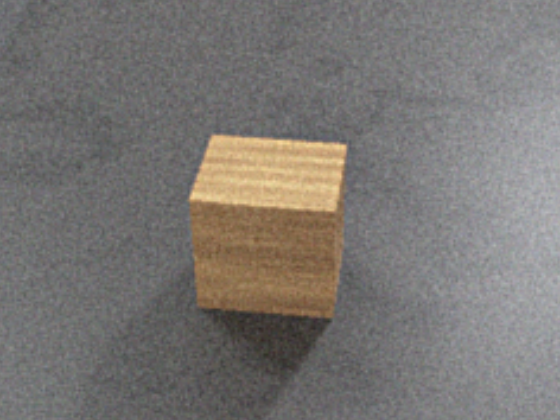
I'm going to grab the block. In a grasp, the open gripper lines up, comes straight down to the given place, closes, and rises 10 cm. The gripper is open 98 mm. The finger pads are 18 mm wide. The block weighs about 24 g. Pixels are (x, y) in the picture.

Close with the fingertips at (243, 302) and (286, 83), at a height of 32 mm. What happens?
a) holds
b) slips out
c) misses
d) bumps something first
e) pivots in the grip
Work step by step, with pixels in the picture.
Way in: clear.
The fingers overlap it by 5 mm from their tips.
Width at the pads: 29 mm
Once gripped, the pads press on it head-on.
Weight: about 24 g
Center of mass: (272, 225), 1 mm horizontally from the middle of where it's gripped
The pads can hold that.
Answer: a
